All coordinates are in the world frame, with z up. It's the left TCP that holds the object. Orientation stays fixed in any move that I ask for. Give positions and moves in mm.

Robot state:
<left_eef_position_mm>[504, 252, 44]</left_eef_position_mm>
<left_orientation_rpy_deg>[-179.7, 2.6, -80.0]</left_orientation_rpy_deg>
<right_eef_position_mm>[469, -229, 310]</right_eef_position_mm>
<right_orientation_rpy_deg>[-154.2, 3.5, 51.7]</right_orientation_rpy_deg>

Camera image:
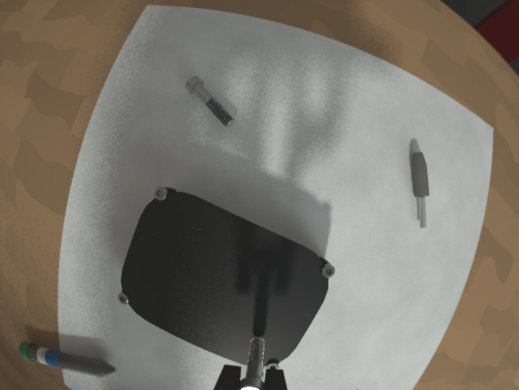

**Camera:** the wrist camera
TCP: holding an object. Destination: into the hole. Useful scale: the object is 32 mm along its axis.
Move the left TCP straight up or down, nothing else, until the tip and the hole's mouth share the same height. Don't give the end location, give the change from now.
[0, 0, -3]
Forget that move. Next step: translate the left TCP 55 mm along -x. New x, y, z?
[449, 252, 44]
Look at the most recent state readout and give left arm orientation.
[-179.7, 2.6, -80.0]
